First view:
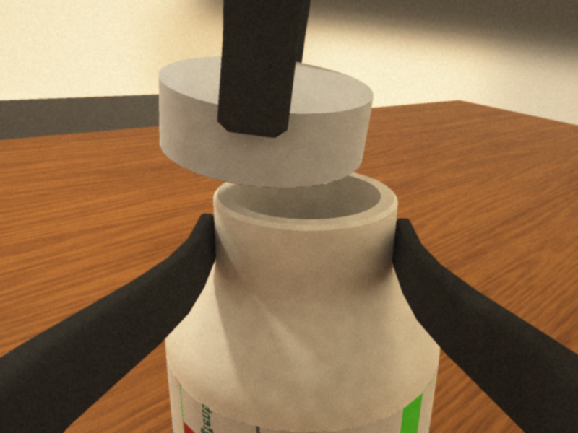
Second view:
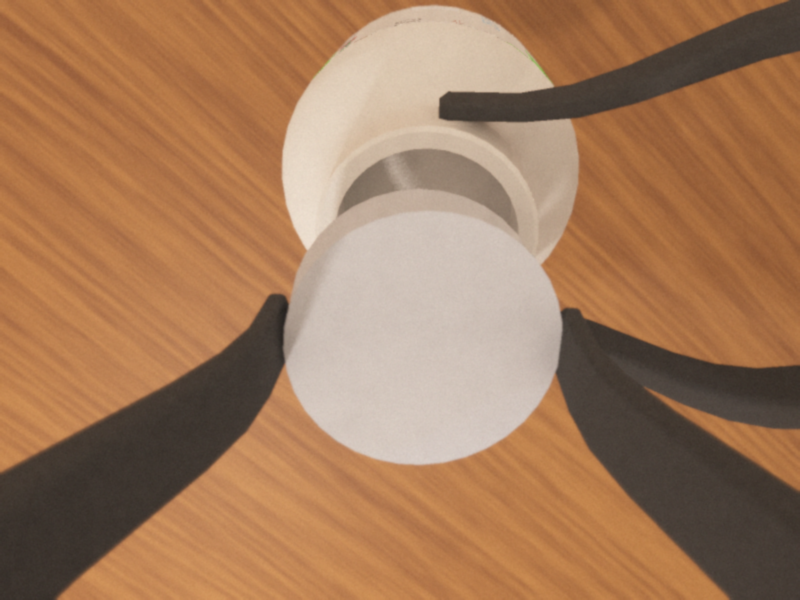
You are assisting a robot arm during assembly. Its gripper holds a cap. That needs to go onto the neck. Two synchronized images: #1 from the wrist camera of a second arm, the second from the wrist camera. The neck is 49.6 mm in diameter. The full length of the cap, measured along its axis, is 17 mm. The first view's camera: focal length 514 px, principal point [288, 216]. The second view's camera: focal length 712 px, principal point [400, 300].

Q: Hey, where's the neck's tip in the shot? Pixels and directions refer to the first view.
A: [305, 191]
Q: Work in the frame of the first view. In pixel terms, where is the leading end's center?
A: [262, 145]
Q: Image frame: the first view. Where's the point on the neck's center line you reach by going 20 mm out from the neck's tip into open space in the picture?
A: [307, 117]
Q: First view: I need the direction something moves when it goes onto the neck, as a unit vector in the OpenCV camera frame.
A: [-0.01, 0.93, 0.37]
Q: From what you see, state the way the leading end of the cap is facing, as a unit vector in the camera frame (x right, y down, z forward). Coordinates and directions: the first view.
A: [-0.10, 0.88, 0.47]
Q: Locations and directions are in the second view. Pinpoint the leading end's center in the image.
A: [416, 311]
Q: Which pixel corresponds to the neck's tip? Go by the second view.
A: [425, 239]
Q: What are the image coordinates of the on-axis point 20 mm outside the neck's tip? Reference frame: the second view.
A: [424, 278]
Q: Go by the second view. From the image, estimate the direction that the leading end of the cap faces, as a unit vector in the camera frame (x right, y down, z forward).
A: [-0.06, -0.37, 0.93]
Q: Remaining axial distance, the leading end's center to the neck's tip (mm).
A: 12.3 mm
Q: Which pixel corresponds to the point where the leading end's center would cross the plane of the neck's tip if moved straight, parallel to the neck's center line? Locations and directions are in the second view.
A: [418, 286]
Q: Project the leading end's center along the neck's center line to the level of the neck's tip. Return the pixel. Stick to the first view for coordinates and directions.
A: [262, 188]
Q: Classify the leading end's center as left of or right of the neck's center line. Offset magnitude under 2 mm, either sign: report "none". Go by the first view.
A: Left
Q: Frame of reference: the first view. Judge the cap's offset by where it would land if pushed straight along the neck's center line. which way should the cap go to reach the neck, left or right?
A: right
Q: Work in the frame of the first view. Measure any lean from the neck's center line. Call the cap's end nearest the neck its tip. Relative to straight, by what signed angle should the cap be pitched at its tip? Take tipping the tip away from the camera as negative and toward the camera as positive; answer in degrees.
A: +6.7°
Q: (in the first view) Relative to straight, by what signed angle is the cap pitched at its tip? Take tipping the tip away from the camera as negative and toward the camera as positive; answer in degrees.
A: -6.7°
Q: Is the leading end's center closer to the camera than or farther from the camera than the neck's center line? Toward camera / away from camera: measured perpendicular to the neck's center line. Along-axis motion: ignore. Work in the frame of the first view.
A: Farther
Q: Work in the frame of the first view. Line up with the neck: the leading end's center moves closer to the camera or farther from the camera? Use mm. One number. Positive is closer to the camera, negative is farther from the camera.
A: +1.9
